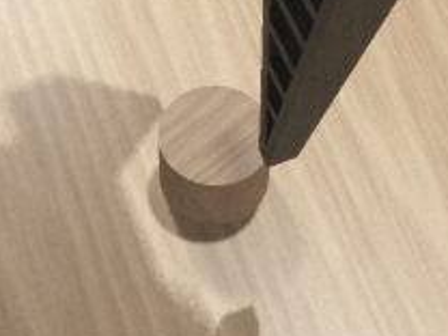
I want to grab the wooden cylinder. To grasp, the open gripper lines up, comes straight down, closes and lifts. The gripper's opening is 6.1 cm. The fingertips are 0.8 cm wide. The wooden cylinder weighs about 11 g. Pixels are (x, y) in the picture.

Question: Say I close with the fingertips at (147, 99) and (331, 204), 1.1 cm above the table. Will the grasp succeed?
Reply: Yes
